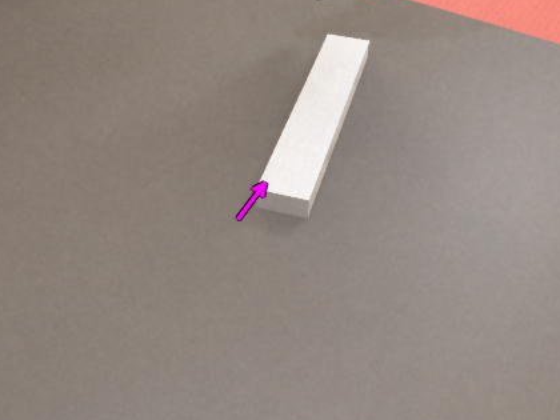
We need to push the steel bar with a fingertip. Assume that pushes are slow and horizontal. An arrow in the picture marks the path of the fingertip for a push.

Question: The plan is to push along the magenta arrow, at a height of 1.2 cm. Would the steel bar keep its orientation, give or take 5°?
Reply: Yes.
